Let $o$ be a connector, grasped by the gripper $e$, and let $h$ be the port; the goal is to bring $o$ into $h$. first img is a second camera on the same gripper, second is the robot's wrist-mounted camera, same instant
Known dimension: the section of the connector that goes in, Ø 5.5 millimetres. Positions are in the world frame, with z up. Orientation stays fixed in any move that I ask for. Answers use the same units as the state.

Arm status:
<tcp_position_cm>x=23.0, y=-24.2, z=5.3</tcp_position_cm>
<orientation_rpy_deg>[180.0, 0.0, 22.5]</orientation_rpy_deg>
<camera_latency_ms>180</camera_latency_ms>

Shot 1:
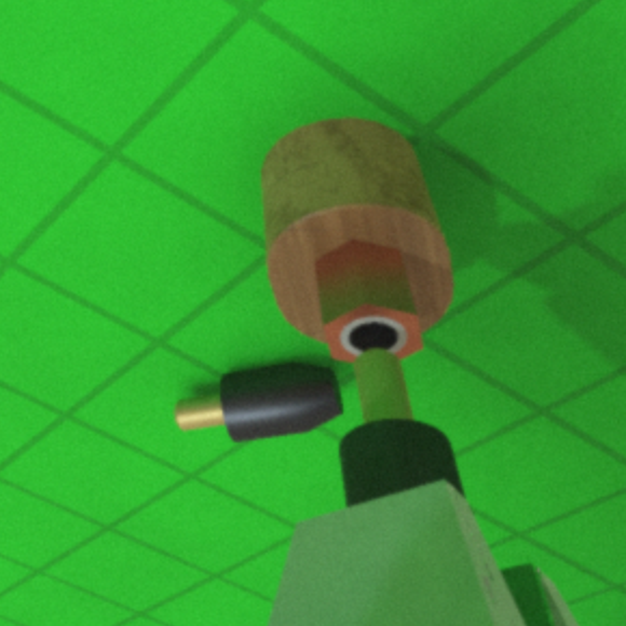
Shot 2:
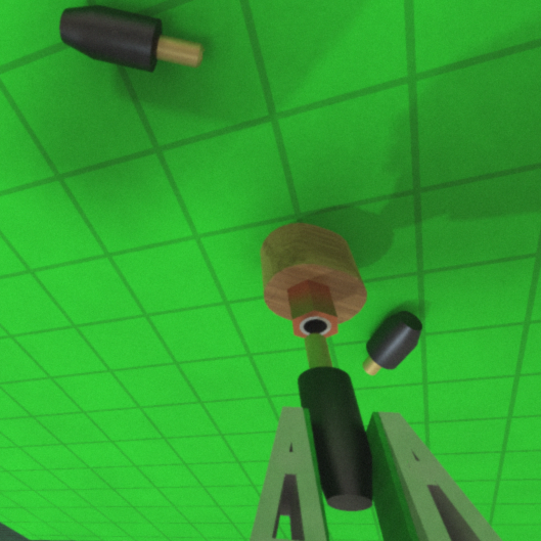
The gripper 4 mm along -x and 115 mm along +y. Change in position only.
x=-0.4, y=11.5, z=0.0
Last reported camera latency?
180 ms
